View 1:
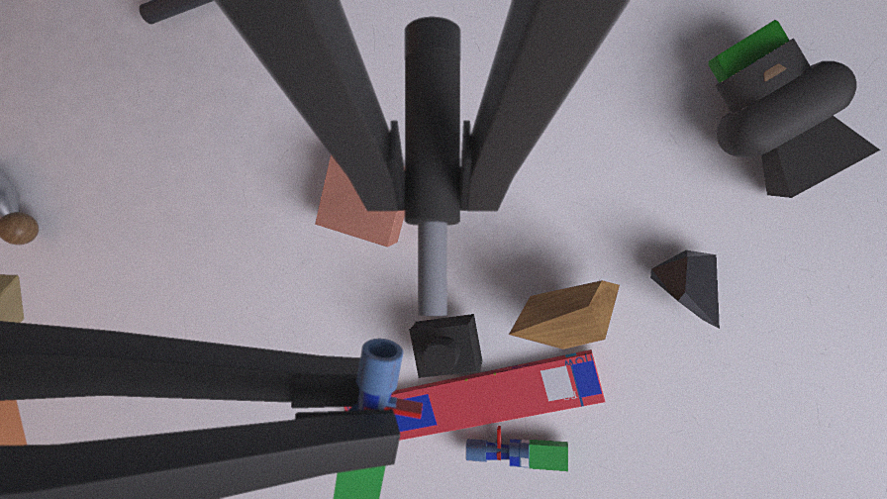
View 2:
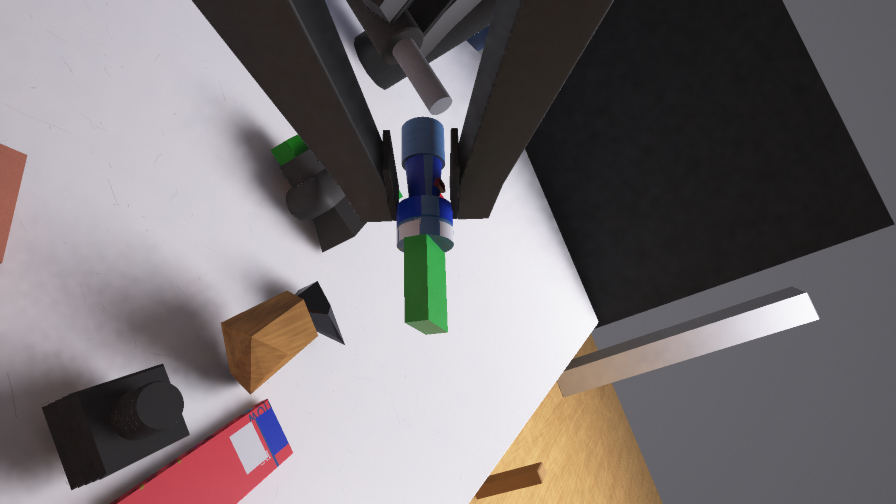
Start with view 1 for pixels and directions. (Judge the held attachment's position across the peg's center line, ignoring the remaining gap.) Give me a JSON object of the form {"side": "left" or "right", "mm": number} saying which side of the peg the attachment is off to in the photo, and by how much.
{"side": "left", "mm": 14}
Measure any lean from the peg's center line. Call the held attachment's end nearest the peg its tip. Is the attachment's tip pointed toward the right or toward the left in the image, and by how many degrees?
Toward the right, 9°
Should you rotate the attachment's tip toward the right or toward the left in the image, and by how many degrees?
Toward the left, 9°
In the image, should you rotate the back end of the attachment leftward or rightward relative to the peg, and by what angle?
Rightward, 9°
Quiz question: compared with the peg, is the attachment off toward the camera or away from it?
Away from it
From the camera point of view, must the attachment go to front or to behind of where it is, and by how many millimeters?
To front, 9 mm
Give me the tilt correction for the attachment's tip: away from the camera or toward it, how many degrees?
Away from the camera, 26°
